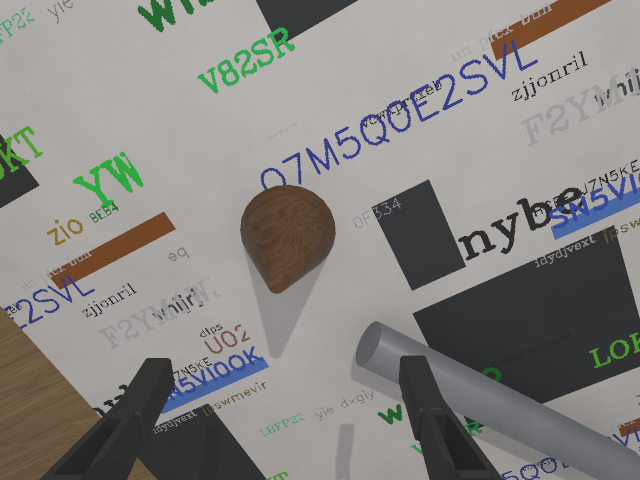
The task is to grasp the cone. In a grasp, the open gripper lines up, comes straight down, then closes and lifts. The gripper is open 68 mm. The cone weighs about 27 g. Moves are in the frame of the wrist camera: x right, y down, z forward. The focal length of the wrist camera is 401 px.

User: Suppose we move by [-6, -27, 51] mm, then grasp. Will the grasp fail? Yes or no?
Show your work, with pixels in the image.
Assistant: Open fingertips: [204, 269] and [362, 267]
Their height above the table: 40 mm
Way in: clear.
The fingers overlap it by 23 mm from their tips.
Width at the pads: 21 mm
Once gripped, the pads press on it about 20° from head-on.
Weight: about 27 g
Center of mass: [285, 243], 3 mm horizontally from the middle of where it's gripped
The pads can hold that.
Answer: No
